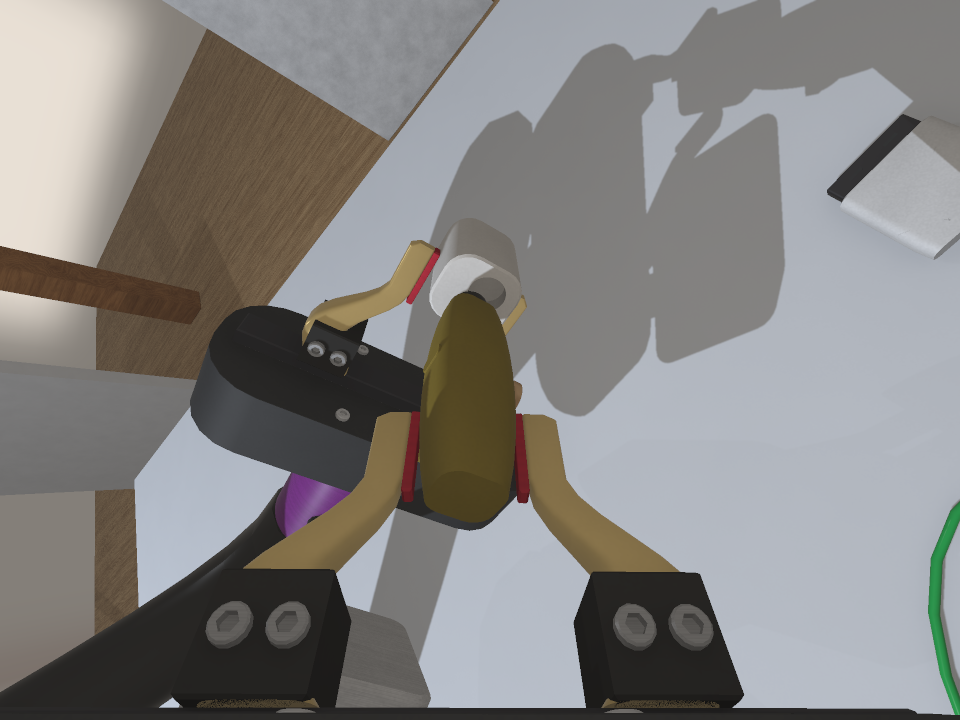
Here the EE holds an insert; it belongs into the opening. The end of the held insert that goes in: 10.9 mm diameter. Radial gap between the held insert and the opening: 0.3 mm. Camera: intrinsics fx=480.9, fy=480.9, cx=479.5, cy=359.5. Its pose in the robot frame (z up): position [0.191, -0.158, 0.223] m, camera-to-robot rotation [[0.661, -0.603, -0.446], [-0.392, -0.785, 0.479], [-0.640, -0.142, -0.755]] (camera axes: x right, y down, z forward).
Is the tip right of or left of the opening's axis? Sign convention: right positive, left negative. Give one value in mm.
-5.2

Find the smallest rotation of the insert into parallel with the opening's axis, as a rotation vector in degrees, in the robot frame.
[0, 0, 0]

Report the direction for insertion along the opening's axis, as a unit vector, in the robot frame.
[0.00, 0.86, -0.51]

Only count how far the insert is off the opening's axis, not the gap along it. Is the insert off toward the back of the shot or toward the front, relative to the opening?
Toward the back

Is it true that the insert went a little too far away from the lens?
Yes

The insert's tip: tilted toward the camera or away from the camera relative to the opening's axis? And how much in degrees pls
0°

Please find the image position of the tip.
(469, 306)

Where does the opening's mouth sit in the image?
(486, 294)

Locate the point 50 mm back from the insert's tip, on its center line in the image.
(467, 421)

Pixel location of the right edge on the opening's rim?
(505, 294)

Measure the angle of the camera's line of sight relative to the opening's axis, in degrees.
29°

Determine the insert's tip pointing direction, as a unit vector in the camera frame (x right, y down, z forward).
[-0.01, -0.60, 0.80]

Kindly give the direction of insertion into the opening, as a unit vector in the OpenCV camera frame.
[-0.01, -0.60, 0.80]

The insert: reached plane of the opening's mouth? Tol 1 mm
Yes

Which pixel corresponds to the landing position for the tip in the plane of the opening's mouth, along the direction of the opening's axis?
(469, 305)
